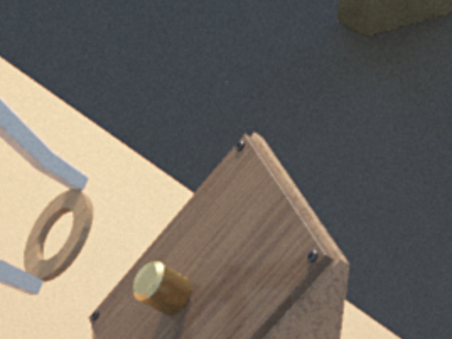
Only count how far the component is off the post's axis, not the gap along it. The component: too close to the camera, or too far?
Too far
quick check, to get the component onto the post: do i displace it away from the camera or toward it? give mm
toward the camera, 10.0 mm
